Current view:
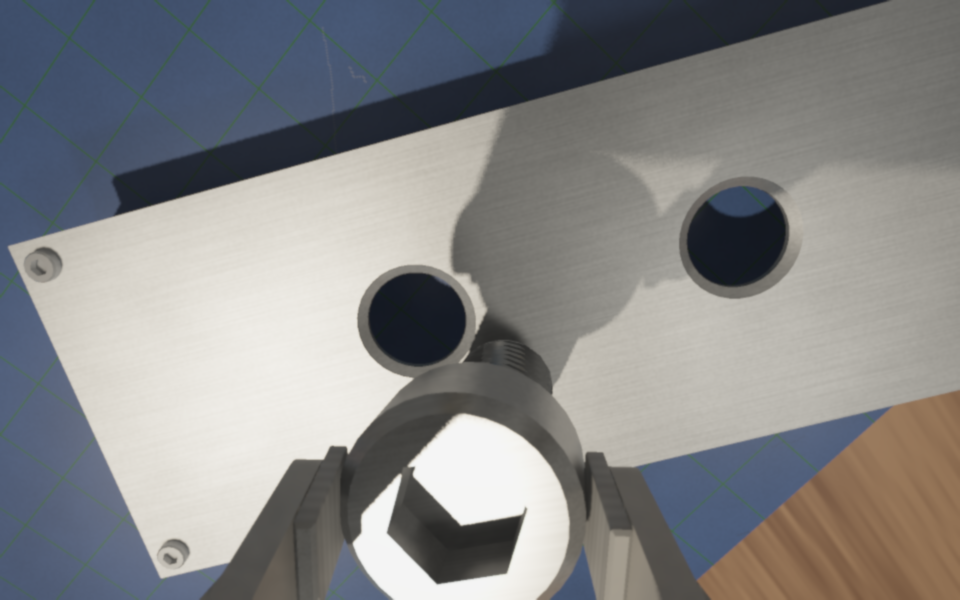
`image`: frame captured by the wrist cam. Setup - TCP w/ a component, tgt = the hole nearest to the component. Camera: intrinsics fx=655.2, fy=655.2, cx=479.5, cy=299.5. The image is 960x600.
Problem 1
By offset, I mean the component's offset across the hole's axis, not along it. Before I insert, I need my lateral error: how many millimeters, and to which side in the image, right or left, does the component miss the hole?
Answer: 19.1 mm, right
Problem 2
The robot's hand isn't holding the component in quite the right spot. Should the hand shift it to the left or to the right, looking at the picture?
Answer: It should shift it to the left.
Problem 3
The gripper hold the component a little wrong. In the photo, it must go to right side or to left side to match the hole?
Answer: Left side
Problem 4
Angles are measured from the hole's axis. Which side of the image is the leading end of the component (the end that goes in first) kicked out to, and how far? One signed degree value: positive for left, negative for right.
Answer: -9°
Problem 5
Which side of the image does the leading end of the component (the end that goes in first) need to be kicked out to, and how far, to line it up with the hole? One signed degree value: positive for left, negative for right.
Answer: 9°
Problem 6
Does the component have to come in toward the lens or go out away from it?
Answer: in
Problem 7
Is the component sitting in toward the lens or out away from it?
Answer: out
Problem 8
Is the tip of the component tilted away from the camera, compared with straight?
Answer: Yes
